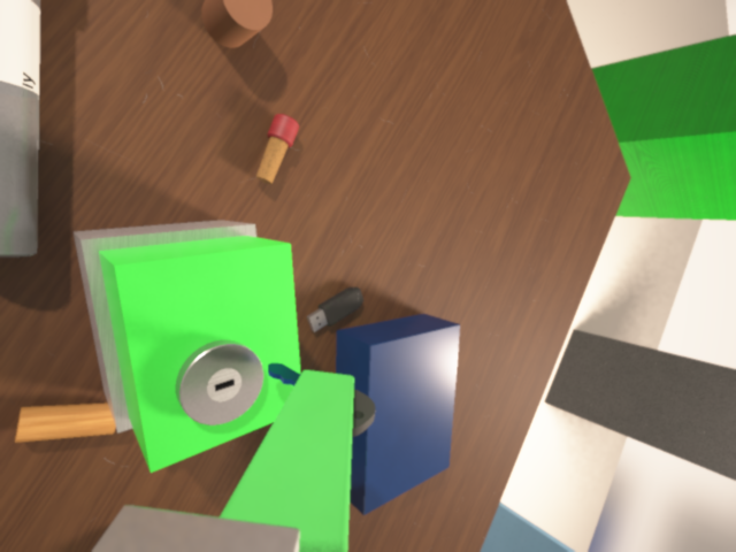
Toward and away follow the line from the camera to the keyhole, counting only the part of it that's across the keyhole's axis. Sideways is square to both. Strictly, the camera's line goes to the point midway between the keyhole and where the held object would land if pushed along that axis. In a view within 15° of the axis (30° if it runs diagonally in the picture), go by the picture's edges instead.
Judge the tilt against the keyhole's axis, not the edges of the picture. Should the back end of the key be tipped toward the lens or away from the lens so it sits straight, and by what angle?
Toward the lens, 18.3°
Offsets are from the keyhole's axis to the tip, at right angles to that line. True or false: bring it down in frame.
True
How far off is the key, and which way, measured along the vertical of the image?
15.5 mm toward the top
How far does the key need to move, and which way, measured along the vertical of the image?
15.5 mm toward the bottom
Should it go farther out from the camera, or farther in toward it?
Farther in toward the camera, 7.1 mm.
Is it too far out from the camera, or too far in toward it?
Too far out from the camera, 7.1 mm.
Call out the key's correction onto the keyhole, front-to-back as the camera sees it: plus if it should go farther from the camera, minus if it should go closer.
-7.1 mm
